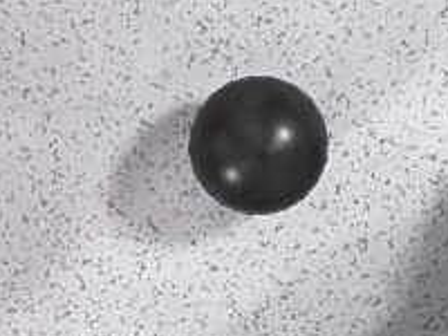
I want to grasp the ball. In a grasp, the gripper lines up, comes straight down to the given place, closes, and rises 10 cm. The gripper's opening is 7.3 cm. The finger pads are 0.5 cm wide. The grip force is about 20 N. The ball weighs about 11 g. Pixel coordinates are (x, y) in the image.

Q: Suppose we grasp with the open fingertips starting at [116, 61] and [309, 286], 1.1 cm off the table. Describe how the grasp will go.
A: It slips out as the fingers close.
